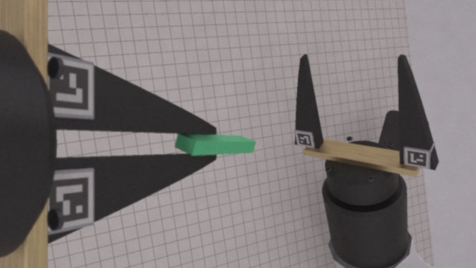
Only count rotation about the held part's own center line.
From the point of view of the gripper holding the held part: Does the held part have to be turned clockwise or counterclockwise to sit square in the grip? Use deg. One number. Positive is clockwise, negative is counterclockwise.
-19.1

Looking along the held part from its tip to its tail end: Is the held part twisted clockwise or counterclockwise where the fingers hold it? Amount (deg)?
counterclockwise, 19.1°

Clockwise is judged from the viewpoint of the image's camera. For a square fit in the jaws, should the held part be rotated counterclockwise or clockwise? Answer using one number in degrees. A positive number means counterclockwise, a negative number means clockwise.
+19.1
